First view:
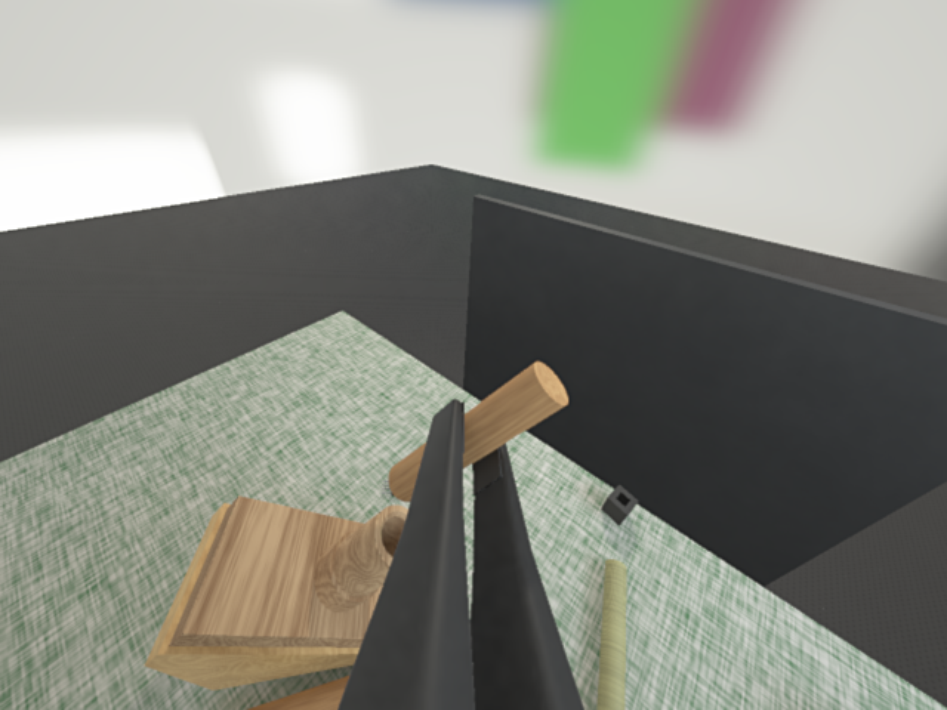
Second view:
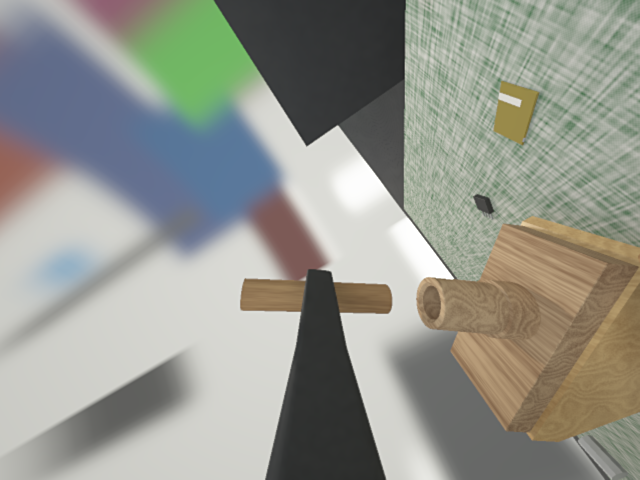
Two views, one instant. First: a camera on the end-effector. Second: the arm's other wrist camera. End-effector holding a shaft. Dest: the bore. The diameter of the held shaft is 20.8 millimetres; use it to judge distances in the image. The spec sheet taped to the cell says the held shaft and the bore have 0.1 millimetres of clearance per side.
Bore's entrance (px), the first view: (400, 535)
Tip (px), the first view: (404, 481)
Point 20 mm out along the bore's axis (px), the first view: (423, 519)
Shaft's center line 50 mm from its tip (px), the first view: (466, 439)
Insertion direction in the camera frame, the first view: [-0.68, 0.64, 0.37]
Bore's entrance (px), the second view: (428, 301)
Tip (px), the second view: (385, 298)
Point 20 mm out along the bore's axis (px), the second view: (399, 299)
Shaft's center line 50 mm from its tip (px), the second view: (318, 296)
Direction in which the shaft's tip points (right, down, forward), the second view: [0.99, 0.07, 0.14]
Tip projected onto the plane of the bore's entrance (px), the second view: (412, 301)
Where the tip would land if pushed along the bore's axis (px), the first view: (382, 499)
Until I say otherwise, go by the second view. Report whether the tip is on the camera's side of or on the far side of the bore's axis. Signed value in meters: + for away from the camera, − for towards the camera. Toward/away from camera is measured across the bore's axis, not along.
0.0209
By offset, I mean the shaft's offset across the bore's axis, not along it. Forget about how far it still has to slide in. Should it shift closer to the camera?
Yes
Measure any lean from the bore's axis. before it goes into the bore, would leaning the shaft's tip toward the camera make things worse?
no
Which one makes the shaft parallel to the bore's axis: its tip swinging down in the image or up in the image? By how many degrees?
Down, 3 degrees
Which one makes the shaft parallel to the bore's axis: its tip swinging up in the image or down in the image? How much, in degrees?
Down, 3 degrees
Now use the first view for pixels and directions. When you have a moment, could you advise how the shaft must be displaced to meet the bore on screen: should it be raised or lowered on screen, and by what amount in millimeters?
Lowered, 20.9 mm
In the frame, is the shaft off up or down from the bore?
up
